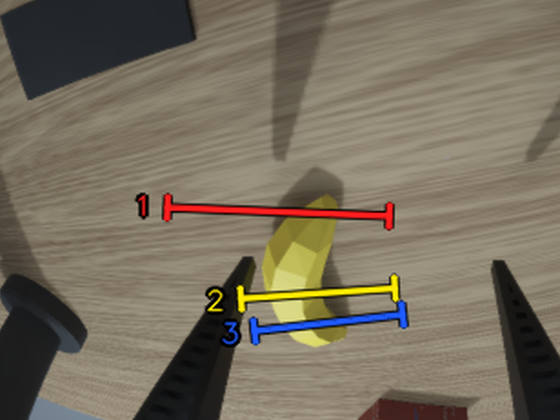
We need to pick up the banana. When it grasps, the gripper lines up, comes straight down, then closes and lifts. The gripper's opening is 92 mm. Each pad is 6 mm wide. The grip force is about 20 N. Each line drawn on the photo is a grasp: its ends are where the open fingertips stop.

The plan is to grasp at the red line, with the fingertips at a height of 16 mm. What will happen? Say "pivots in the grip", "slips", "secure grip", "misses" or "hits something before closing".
misses
